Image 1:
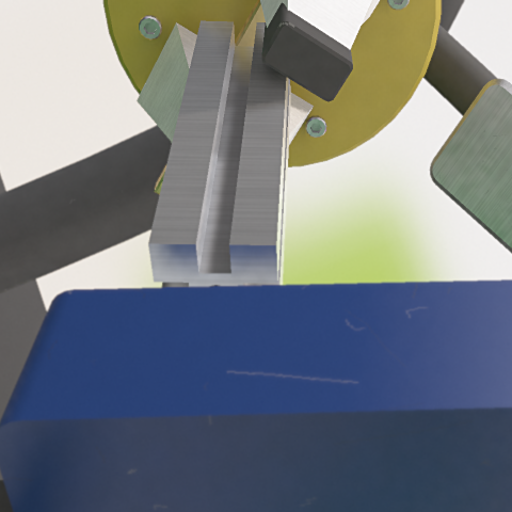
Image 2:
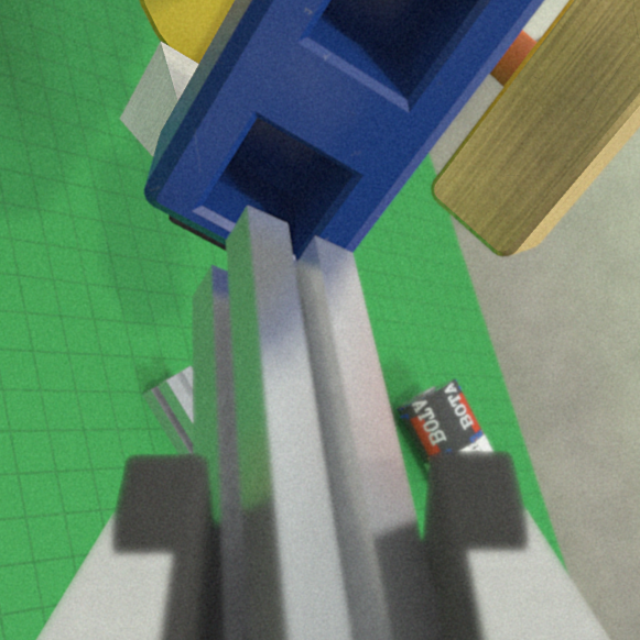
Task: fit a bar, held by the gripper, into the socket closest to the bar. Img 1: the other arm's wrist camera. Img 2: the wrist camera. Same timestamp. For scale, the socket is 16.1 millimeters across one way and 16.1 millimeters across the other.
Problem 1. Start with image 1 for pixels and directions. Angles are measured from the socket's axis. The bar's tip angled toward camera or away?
away
